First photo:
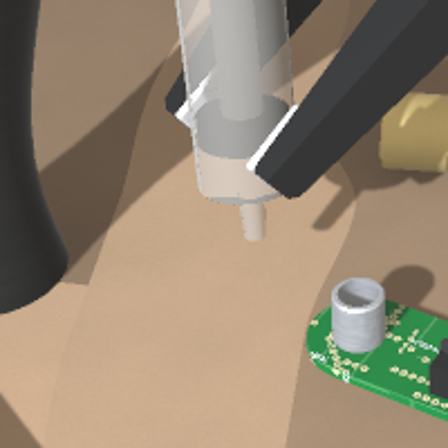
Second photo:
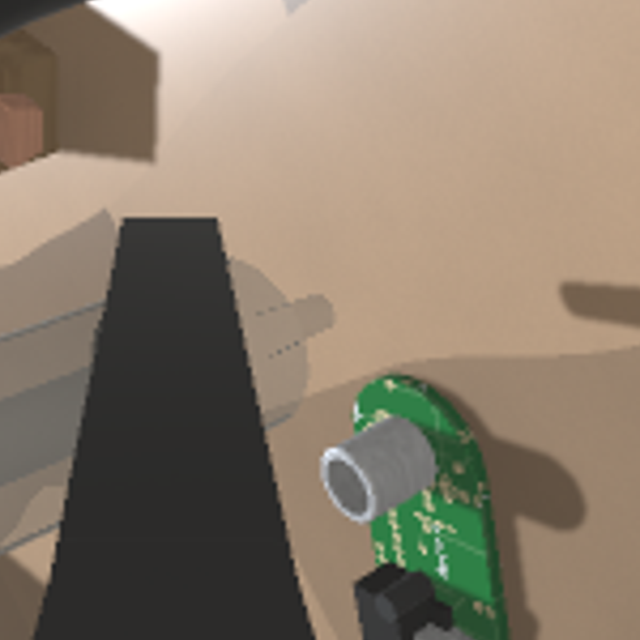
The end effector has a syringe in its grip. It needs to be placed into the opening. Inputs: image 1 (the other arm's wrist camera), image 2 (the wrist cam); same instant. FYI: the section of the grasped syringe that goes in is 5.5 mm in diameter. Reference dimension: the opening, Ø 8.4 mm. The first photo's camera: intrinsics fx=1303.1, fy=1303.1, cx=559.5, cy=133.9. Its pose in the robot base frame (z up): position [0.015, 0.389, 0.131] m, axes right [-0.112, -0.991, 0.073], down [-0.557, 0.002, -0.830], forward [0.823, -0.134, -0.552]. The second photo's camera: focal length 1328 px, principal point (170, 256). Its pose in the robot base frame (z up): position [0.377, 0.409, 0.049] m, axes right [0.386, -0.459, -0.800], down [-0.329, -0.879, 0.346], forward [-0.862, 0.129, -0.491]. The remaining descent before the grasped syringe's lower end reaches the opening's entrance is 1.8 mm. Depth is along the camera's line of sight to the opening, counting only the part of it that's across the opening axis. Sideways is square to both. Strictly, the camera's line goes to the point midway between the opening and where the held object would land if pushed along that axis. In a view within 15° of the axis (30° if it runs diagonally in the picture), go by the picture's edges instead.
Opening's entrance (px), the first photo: (358, 293)

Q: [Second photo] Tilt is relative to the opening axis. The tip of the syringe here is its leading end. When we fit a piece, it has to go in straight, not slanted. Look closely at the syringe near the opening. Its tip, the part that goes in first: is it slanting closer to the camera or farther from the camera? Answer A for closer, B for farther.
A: B

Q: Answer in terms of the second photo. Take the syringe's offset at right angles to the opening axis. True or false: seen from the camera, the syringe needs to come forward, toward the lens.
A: False
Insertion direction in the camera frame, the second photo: [0.80, -0.35, 0.49]
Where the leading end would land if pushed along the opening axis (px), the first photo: (255, 242)
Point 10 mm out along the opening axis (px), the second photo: (291, 520)

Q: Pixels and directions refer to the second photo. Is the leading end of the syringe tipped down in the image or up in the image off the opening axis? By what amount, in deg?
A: Down, 2.3 degrees

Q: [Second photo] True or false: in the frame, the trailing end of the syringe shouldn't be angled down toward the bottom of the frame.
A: False
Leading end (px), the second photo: (321, 311)

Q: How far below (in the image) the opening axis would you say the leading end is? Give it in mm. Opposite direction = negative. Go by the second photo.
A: -21

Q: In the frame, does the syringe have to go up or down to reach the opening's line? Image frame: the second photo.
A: It has to go down in the frame.
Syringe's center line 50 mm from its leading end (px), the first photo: (232, 15)
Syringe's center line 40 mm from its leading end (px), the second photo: (66, 416)
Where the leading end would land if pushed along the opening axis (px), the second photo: (332, 306)
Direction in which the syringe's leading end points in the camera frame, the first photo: [-0.01, 0.90, 0.43]
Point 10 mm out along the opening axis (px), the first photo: (357, 255)
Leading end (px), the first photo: (255, 236)
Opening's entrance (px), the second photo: (347, 487)
